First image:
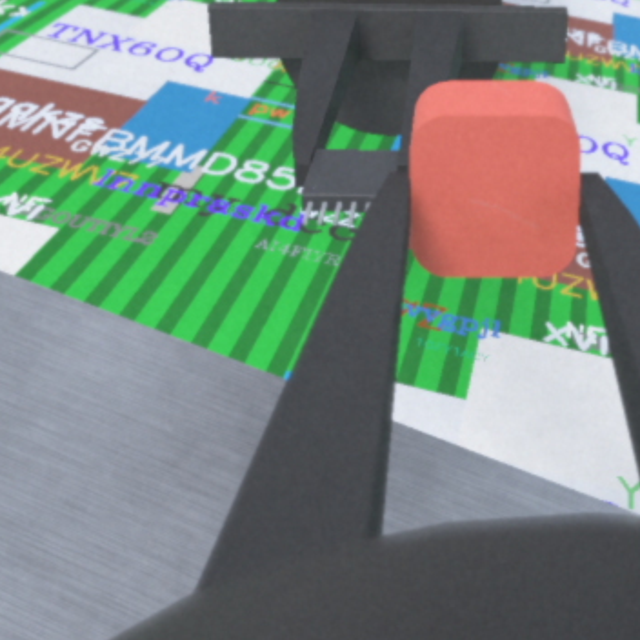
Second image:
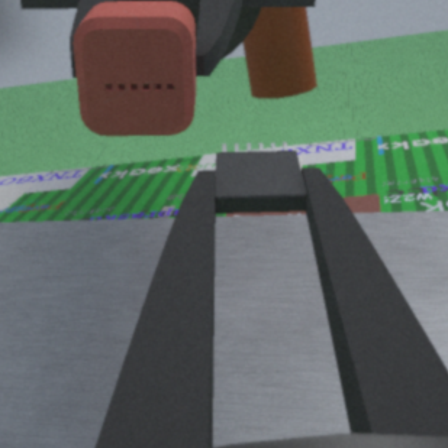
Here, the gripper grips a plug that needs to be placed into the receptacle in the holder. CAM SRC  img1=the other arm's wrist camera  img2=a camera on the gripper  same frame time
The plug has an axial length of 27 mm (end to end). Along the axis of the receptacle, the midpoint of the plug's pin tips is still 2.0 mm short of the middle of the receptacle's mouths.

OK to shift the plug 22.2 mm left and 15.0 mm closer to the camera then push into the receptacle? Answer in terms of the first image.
Not yet. That move goes the wrong way. Shift the plug 22.2 mm right and 15.0 mm closer to the camera. Then push it straight in.
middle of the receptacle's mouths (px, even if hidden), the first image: [484, 160]
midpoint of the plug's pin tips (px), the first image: [342, 223]
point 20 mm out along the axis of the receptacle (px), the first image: [481, 114]
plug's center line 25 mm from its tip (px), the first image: [357, 160]
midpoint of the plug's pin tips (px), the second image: [254, 144]
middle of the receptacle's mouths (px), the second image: [139, 87]
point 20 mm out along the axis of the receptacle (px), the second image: [128, 123]
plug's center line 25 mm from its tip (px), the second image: [260, 200]
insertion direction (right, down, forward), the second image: [-0.02, -0.37, 0.93]
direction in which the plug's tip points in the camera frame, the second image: [-0.02, -0.37, 0.93]
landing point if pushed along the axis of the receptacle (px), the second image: [254, 141]
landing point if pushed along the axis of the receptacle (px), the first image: [341, 228]
